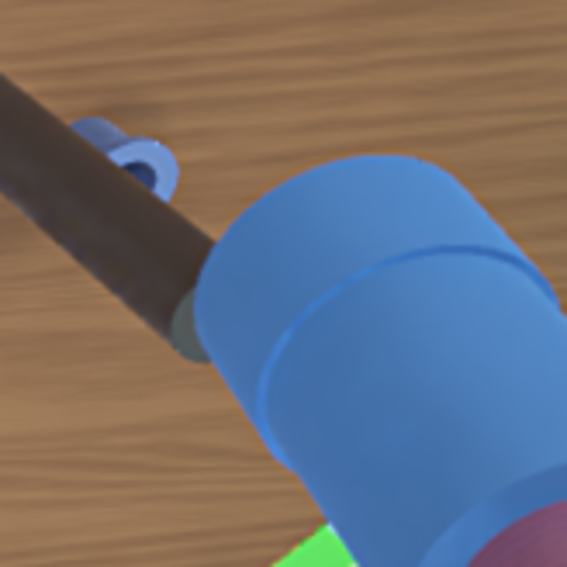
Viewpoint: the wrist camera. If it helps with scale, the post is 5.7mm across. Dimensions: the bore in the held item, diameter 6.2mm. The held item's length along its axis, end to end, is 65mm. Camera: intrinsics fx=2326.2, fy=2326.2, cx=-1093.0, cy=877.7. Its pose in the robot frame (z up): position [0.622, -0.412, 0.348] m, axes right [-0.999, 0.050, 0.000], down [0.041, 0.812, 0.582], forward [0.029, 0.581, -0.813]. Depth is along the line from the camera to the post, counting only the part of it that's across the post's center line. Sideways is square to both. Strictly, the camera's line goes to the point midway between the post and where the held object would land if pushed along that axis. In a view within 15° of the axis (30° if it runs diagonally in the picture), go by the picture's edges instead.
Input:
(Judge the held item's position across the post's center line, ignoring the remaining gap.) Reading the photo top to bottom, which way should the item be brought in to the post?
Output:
Toward the bottom

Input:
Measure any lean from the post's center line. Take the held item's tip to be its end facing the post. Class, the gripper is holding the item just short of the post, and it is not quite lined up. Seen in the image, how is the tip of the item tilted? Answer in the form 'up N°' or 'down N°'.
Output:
up 8°

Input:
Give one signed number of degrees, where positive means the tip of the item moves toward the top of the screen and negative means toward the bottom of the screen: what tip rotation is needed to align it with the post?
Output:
-8

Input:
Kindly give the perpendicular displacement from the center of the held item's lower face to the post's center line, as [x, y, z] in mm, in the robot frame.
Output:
[0.5, 5.8, 0.0]

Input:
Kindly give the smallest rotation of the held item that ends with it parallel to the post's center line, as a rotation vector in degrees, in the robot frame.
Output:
[6, -6, 0]

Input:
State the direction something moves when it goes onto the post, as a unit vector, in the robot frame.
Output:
[0.00, 0.00, -1.00]

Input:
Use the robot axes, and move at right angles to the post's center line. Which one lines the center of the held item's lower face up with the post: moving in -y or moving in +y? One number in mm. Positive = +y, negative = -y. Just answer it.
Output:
5.8
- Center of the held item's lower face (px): [331, 273]
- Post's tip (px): [222, 317]
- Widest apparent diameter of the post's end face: 113 px
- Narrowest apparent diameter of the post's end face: 80 px
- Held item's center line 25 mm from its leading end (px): [528, 531]
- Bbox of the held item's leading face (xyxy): [192, 152, 476, 386]
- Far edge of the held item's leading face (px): [414, 340]
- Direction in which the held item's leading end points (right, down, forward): [0.09, -0.66, 0.74]
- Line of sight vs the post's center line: 36°
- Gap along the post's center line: 8.2 mm
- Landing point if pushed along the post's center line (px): [260, 220]
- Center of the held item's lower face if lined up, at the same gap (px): [290, 374]
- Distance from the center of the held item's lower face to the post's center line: 5.8 mm
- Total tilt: 8°
